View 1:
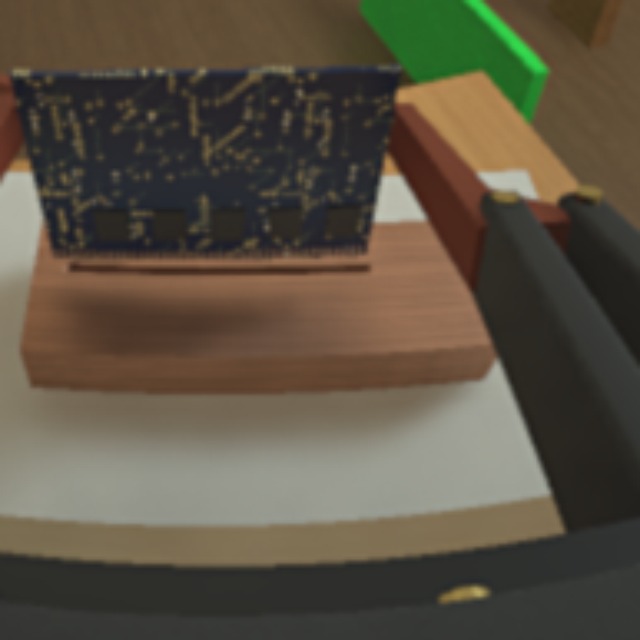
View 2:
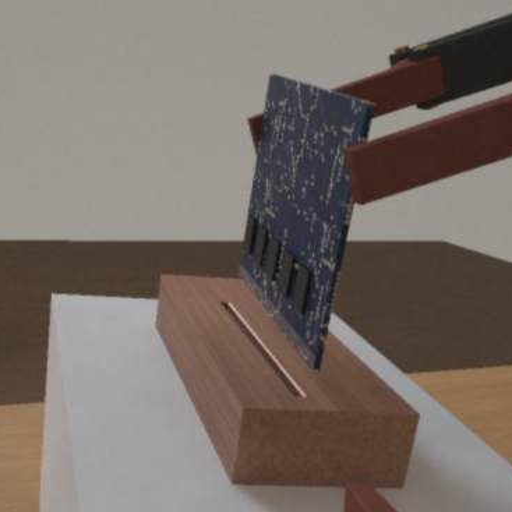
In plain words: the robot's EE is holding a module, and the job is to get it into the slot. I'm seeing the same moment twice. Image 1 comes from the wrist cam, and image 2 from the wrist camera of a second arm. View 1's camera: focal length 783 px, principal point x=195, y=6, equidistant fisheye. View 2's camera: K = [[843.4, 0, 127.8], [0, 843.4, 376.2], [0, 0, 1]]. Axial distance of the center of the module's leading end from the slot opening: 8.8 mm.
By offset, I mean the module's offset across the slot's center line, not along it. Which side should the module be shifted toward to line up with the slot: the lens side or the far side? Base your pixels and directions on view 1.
the far side
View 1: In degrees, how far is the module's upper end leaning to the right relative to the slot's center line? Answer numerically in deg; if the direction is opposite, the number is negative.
-2
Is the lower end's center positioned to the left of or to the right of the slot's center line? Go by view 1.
Left
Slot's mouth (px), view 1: x=219, y=270
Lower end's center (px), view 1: x=209, y=258
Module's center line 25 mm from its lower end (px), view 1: x=207, y=194
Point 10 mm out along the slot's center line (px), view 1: x=221, y=247
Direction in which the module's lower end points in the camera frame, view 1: [0.03, 0.83, 0.56]
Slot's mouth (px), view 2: x=256, y=341
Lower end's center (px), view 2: x=272, y=316
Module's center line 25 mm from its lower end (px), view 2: x=287, y=229
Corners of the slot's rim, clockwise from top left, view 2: x=221, y=302, x=228, y=303, x=303, y=394, x=293, y=394
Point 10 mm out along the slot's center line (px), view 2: x=261, y=308
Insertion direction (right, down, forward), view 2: [-0.09, 0.93, 0.35]
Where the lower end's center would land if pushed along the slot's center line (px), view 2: x=267, y=345
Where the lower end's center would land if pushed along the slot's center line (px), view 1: x=208, y=278
